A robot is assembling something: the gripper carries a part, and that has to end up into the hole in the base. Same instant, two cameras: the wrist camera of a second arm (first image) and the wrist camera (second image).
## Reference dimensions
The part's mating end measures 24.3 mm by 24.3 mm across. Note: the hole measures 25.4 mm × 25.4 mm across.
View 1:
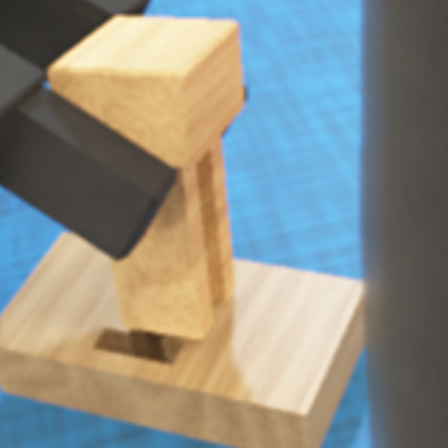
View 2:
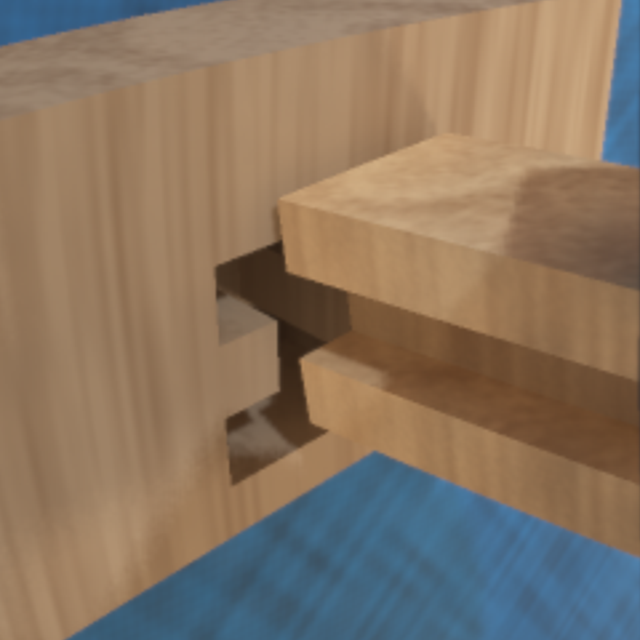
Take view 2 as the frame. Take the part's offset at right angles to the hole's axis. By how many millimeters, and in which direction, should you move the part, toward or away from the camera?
1.6 mm toward the camera
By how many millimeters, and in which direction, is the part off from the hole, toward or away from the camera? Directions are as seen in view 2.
1.6 mm away from the camera
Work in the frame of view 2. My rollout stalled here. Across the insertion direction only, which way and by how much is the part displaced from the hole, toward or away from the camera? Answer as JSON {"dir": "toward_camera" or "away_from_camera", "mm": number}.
{"dir": "away_from_camera", "mm": 1.6}
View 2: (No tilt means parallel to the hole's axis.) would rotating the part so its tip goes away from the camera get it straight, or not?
no
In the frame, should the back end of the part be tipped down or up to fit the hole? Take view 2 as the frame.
down
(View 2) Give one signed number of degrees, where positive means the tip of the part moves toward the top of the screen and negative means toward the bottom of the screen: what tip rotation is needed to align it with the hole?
6
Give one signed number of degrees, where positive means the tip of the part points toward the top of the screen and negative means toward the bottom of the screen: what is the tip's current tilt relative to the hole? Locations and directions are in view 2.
-6
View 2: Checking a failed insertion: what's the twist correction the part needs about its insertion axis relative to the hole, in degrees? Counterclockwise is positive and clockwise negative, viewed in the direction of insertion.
-3°
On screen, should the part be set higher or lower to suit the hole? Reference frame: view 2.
lower
